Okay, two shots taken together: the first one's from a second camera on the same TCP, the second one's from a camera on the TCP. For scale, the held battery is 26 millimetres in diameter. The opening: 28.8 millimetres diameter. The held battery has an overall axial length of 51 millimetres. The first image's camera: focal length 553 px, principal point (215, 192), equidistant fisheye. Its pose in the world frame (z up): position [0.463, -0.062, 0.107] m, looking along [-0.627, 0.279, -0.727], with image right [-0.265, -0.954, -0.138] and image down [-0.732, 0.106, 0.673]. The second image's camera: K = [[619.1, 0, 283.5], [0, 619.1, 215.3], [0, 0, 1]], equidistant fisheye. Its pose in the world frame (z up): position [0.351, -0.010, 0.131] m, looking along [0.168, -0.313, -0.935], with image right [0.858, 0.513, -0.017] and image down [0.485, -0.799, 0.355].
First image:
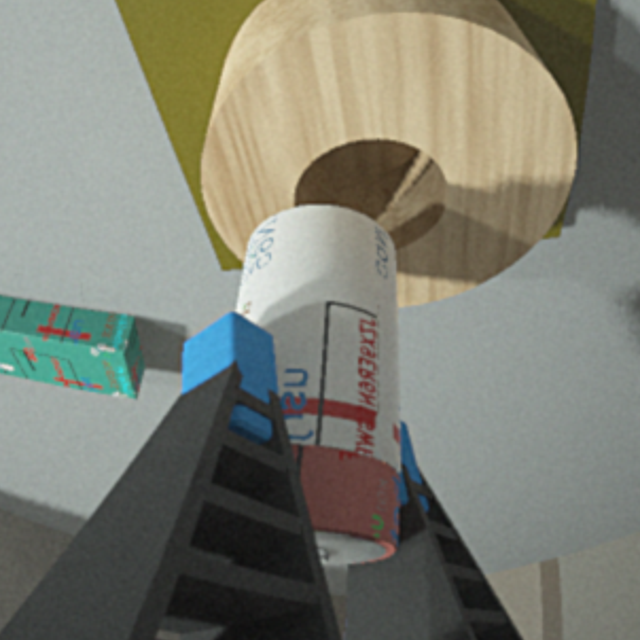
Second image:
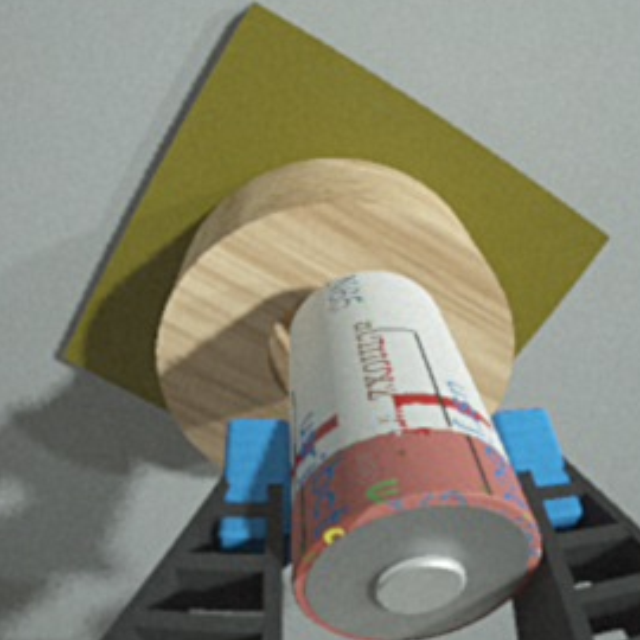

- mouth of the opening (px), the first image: (371, 201)
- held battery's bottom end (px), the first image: (321, 257)
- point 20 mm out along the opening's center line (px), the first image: (378, 288)
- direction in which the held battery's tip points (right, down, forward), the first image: [0.17, -0.68, 0.72]
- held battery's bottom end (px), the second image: (366, 340)
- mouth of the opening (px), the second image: (343, 355)
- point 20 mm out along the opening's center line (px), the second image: (351, 423)
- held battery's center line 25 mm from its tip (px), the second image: (387, 434)
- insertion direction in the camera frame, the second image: [0.02, -0.35, 0.93]
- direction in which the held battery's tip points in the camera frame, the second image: [0.00, -0.32, 0.95]
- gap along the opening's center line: 10 mm
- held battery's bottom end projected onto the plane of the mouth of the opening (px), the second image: (360, 311)
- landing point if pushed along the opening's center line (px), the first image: (321, 217)
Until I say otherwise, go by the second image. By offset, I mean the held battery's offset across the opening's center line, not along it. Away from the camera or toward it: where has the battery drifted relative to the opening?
Toward it
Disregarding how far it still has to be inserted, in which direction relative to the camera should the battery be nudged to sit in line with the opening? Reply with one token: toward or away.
away
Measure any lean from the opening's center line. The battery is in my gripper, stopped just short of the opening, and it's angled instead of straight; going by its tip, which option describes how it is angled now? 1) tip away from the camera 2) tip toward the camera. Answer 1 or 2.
1
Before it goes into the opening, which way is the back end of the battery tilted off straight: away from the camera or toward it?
The back end is tilted 2° toward the camera.
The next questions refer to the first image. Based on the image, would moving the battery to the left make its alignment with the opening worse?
Yes
